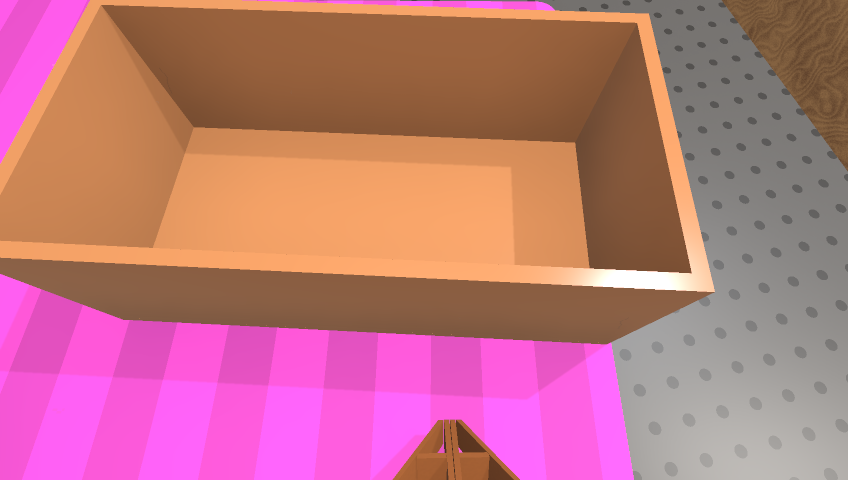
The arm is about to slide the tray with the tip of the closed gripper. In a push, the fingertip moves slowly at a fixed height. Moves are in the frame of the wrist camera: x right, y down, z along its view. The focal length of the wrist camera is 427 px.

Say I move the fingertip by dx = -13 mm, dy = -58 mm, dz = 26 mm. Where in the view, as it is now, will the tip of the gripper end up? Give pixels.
(407, 232)

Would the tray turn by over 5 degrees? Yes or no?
Yes

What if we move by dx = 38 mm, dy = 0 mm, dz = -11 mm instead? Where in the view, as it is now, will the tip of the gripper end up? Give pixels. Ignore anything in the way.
(594, 450)

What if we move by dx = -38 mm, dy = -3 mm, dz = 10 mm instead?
(327, 408)

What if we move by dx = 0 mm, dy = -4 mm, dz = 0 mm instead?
(448, 418)

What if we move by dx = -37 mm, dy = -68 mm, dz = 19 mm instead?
(335, 204)
